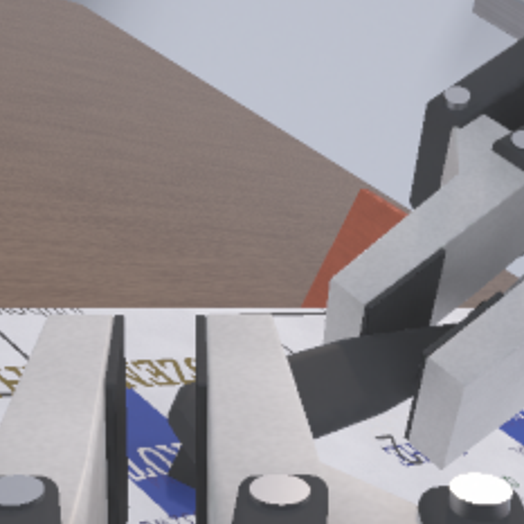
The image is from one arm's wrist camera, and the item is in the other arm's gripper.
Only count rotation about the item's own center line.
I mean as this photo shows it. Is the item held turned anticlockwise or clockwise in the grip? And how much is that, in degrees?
16° clockwise
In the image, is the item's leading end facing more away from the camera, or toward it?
Toward
